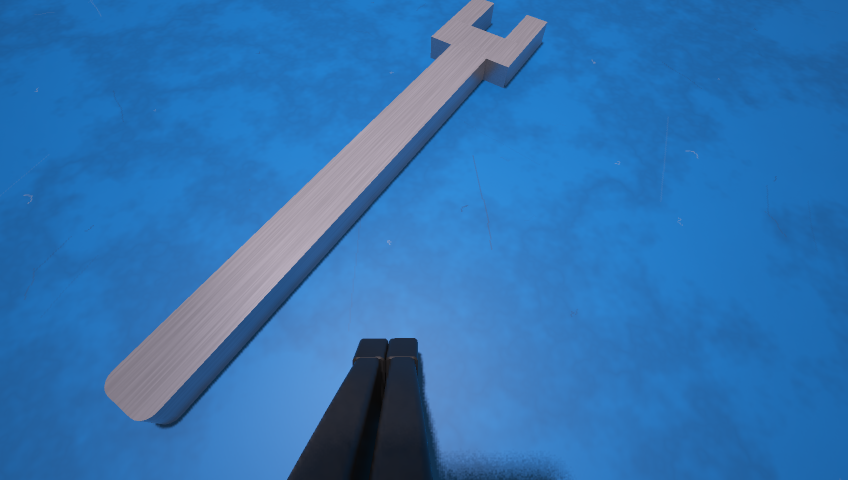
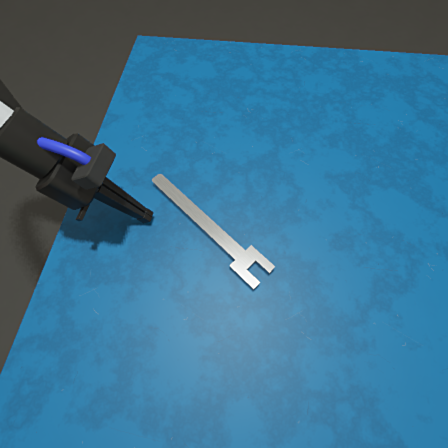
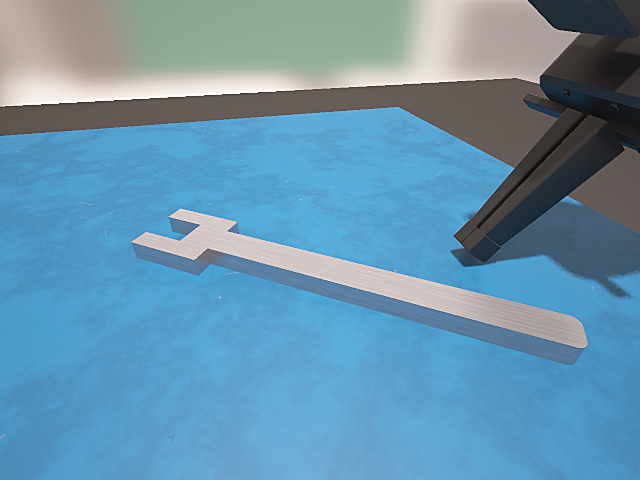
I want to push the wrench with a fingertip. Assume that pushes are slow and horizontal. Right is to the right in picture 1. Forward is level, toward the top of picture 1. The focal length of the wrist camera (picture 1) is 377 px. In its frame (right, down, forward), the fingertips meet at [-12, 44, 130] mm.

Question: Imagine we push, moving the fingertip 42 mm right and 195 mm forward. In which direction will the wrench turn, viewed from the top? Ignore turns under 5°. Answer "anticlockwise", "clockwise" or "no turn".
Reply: anticlockwise
